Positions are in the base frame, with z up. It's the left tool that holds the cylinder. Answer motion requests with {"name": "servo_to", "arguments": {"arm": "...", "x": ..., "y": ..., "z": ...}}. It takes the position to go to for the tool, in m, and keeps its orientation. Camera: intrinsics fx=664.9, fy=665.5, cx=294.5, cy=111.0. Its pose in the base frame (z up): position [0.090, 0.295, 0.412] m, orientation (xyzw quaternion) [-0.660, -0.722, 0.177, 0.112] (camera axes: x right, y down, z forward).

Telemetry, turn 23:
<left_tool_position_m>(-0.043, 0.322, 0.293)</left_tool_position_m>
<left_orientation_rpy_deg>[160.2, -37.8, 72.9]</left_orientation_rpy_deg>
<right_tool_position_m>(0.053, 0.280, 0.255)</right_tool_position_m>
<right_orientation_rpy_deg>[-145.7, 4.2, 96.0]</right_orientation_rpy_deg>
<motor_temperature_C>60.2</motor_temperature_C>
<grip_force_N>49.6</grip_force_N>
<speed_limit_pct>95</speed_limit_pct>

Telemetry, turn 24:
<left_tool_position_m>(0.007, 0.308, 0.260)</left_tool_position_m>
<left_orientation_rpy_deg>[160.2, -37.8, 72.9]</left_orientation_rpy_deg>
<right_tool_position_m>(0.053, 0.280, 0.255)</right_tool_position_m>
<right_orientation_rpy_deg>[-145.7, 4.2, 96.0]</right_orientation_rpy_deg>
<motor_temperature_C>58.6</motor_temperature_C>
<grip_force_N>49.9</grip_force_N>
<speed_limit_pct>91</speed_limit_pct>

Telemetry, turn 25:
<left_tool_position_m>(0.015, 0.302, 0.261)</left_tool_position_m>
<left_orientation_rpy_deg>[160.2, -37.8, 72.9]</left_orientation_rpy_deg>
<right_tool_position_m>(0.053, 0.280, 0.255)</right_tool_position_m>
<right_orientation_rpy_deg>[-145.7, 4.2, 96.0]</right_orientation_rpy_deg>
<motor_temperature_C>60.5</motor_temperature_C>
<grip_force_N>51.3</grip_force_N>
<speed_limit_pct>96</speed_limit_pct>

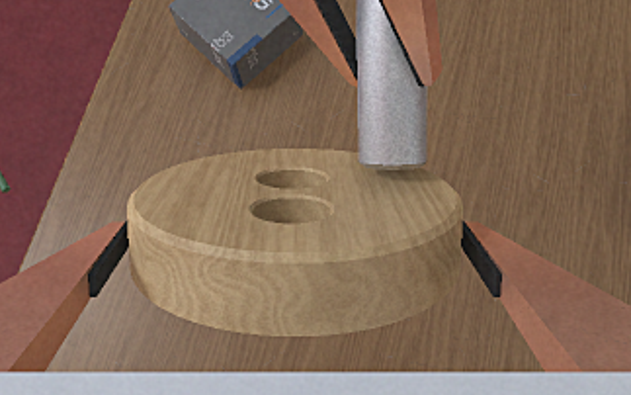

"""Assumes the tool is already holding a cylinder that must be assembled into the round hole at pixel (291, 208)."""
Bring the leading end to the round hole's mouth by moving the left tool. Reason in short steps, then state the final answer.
Now at (0.015, 0.302, 0.261)
Move by (0.018, -0.022, 0.018)
x: 0.015 + 0.018 = 0.033
y: 0.302 - 0.022 = 0.280
z: 0.261 + 0.018 = 0.279
So: {"name": "servo_to", "arguments": {"arm": "left", "x": 0.033, "y": 0.280, "z": 0.279}}
